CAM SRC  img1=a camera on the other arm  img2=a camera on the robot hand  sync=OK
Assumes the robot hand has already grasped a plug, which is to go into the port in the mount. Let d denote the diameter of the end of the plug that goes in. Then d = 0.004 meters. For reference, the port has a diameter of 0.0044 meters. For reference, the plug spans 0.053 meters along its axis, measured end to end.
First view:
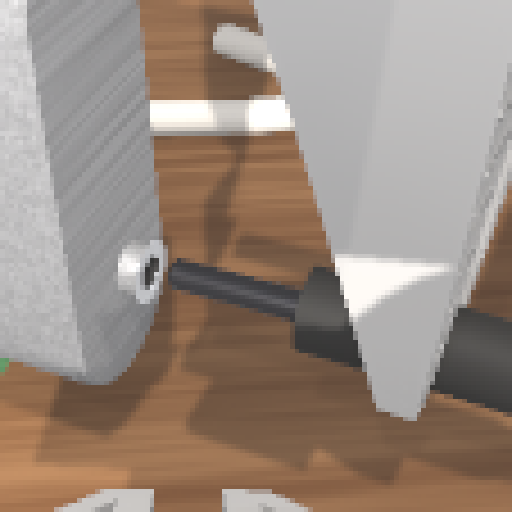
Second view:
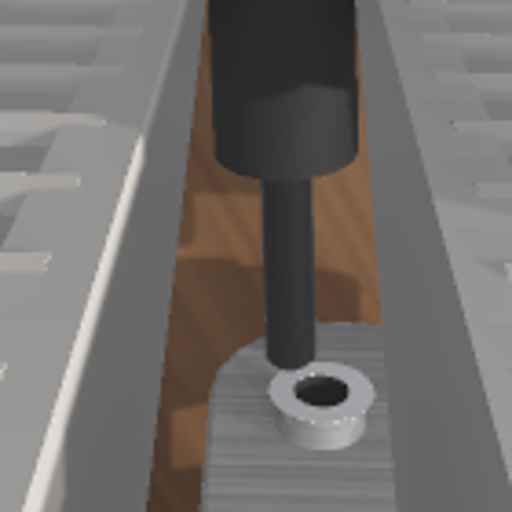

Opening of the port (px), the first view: (150, 271)
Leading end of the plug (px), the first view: (171, 272)
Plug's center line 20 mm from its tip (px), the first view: (321, 312)
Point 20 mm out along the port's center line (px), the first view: (299, 314)
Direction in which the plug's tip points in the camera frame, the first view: [-0.91, -0.31, 0.27]
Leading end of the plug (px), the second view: (290, 361)
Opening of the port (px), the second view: (321, 391)
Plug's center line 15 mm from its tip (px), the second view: (286, 186)
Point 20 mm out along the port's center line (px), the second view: (328, 157)
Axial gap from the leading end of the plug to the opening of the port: 0.002 m
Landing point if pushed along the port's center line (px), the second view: (290, 379)
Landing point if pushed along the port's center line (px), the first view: (159, 269)
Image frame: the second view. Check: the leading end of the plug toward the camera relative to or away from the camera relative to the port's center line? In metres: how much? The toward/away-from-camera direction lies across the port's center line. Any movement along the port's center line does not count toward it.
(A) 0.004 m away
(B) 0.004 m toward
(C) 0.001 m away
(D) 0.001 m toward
C
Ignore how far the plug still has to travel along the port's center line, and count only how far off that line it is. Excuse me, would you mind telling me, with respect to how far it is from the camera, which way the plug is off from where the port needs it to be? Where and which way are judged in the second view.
Too far from the camera
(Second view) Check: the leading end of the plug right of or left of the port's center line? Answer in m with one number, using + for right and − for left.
-0.002
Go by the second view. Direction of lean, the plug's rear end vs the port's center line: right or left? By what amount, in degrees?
Left, 2 deg
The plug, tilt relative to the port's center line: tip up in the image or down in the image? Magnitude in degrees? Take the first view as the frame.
Down, 1 deg
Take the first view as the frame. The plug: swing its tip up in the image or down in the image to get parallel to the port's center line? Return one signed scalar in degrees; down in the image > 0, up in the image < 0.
-1
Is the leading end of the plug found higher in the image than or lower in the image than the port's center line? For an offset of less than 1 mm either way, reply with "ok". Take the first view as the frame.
ok
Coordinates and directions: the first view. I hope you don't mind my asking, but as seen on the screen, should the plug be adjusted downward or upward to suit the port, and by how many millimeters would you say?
Downward, 1 mm
